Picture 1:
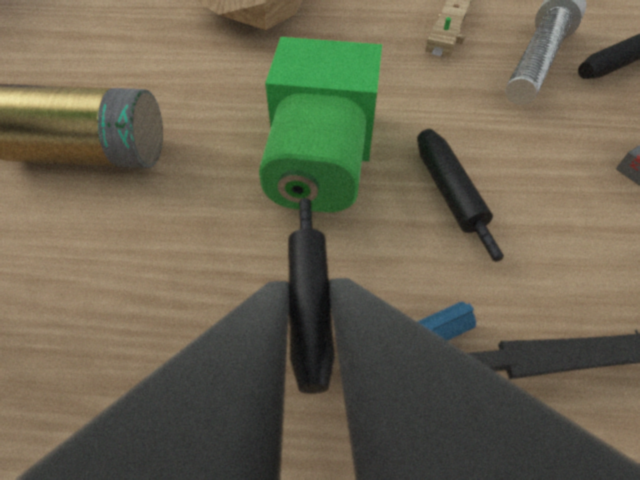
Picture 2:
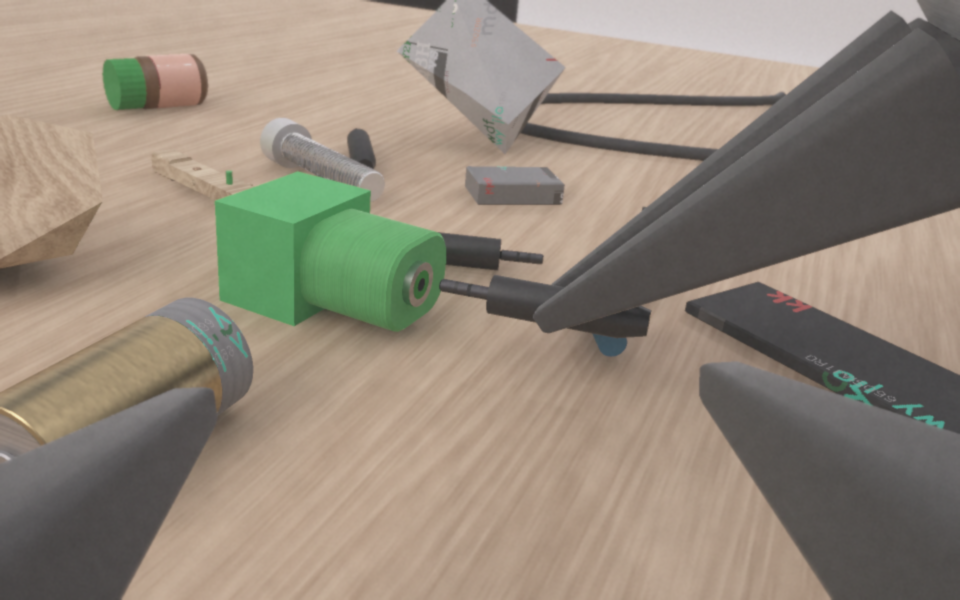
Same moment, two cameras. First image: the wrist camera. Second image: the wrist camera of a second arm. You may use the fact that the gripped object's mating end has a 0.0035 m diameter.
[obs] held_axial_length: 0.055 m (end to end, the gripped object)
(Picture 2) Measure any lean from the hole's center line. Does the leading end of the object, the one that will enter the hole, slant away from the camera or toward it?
toward
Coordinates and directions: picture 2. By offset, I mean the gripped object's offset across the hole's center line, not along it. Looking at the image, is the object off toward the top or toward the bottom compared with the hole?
It's off toward the top of the image.
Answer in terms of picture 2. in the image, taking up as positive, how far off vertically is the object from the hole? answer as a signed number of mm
+1.5 mm
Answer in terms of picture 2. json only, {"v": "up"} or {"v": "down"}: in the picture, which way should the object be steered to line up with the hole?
{"v": "down"}
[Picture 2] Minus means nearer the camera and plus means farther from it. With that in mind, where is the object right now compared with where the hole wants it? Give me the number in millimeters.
+2.5 mm
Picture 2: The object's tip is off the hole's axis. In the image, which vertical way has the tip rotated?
Down
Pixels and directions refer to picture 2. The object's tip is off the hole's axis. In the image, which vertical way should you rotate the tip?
Up
